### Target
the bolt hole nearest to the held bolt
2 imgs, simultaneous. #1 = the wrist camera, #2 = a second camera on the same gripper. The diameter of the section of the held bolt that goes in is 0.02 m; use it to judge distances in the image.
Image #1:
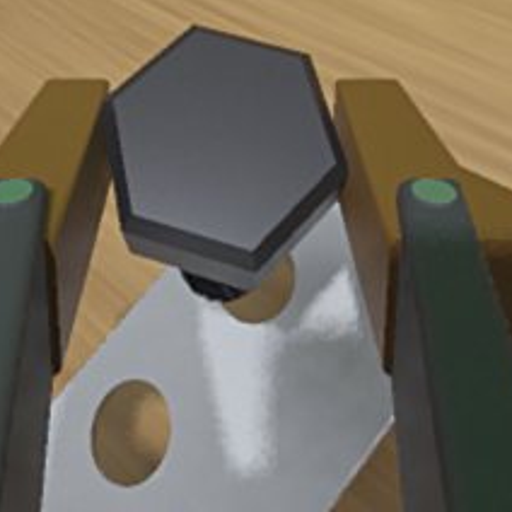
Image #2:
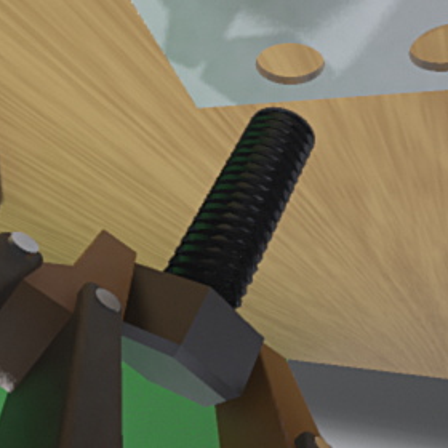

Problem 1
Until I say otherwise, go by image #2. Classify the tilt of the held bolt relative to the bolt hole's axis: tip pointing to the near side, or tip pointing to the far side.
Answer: far side

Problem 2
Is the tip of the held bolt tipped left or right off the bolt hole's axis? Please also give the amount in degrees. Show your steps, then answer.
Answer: Tip at (282, 131)
50 mm back along its center line: (207, 276)
If it were straight, that would be at (266, 308)
The difference has a component of 58.8 px left
At about 4.19 px/mm, that's 58.8 / 4.19 = 14.0 mm
Its back end leans asin(14.0 / 50) = 16° that way, so its tip points right
Final answer: right, 16°

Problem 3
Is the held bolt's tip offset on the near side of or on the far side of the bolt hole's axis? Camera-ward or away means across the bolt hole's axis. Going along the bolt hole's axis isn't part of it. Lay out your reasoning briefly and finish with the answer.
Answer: Image #2: tip at (282, 131), bolt hole at (289, 65)
Image #1: tip at (221, 254), bolt hole at (254, 277)
Let g be the gap along the axis, d the offset away from image #2's camera, and s the offset to the right in image #2
s ≈ -0.2 mm
In image #2 it looks 18.4 mm out along the axis: 0.8 g + 0.6 d = 18.4
In image #1 it looks 8.4 mm out along the axis: 0.4 g + 0.85 d + 0.34 s = 8.4
Solving: g = 24.0 mm, d = -1.3 mm
Final answer: near side

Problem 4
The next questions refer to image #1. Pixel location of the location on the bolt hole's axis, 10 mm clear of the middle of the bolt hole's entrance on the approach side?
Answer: (240, 266)

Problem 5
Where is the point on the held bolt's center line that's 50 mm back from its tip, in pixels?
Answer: (221, 184)

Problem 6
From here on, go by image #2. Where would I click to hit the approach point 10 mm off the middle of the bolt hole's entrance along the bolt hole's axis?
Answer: (286, 93)

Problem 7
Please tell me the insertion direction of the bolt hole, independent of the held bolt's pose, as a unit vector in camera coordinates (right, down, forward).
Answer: [0.16, -0.92, 0.36]

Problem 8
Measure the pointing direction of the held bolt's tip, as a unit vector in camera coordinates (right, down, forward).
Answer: [0.46, -0.74, 0.50]

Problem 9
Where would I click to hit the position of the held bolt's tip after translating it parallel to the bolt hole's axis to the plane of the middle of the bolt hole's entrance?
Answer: (289, 62)

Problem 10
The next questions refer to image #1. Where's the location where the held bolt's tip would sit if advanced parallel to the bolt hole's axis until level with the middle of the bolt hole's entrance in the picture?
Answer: (258, 281)

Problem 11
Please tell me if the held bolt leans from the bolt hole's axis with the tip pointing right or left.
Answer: left
